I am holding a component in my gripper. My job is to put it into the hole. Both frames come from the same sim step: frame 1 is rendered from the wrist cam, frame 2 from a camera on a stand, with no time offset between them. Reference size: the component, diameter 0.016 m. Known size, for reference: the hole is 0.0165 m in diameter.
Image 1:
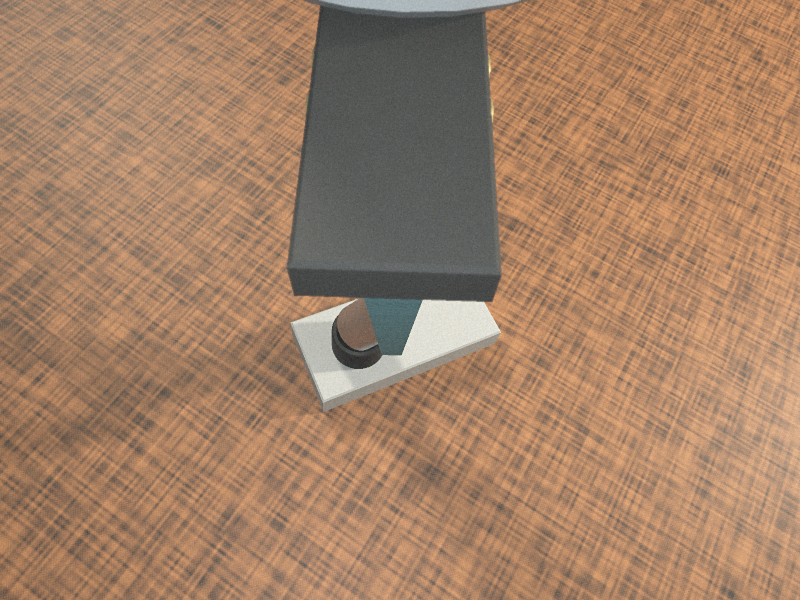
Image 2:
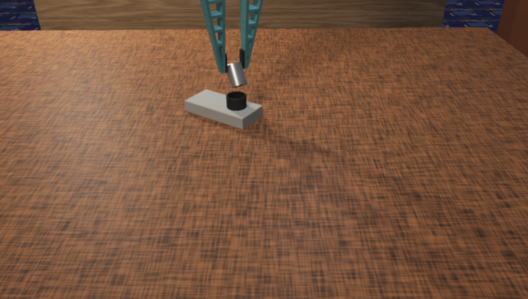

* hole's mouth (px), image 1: (359,330)
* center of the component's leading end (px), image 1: (357,327)
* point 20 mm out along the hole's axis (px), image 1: (362,305)
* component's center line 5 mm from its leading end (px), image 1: (365,322)
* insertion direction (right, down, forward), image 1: [-0.10, 0.46, 0.88]
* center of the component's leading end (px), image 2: (239,85)
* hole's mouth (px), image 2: (236,95)
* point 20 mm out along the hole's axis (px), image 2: (235,75)
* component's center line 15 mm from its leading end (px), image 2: (234,70)
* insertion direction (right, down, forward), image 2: [0.01, 0.85, 0.52]
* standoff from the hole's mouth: 9.3 mm
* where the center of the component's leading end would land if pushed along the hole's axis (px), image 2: (239,94)
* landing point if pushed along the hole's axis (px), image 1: (356,338)
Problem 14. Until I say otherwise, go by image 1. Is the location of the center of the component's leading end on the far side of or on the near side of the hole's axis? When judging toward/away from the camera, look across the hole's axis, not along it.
near side
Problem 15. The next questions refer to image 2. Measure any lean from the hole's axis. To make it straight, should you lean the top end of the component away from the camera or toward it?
toward
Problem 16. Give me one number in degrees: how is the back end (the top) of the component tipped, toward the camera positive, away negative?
-30°
